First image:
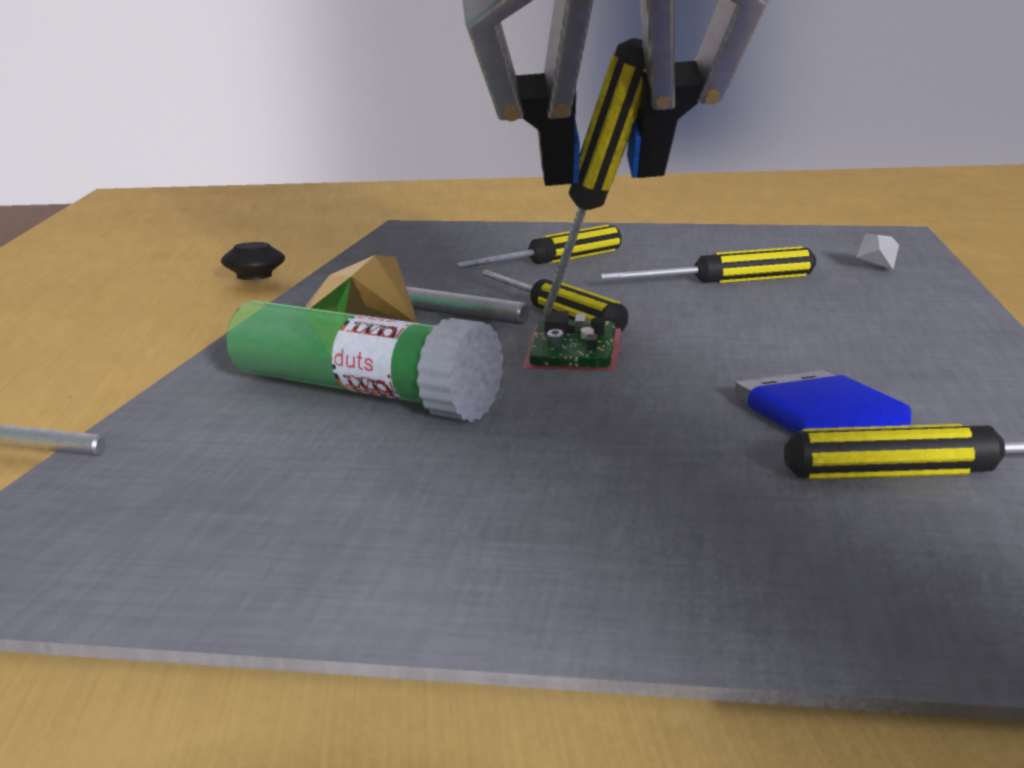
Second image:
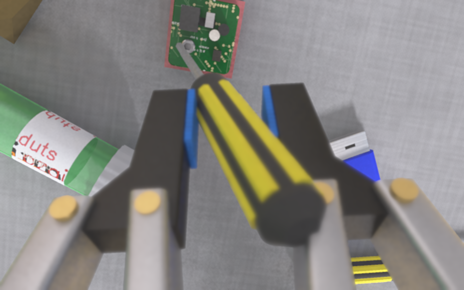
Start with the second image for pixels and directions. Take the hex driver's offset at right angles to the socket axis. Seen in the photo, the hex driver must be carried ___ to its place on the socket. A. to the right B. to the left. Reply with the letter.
A

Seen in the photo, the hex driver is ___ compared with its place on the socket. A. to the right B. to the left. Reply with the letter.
B

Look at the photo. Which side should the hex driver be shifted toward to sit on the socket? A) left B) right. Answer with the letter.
B

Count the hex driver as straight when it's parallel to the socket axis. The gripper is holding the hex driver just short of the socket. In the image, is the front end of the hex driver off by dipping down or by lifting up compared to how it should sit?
up

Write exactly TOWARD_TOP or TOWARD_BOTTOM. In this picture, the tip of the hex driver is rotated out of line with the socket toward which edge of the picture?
TOWARD_TOP

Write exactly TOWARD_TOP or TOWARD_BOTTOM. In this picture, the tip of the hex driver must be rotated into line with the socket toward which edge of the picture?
TOWARD_BOTTOM

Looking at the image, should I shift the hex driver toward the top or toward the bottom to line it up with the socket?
Shift it toward the bottom of the image.

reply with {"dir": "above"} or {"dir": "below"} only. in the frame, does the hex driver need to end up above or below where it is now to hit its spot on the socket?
{"dir": "below"}

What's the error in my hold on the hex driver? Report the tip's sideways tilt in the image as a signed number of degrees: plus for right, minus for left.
-16°
